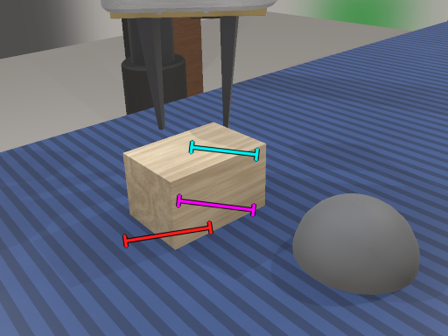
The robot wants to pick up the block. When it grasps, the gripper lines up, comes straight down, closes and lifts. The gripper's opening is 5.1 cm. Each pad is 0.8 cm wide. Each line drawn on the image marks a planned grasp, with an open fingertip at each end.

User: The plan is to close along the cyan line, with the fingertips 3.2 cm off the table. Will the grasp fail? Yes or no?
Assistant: Yes
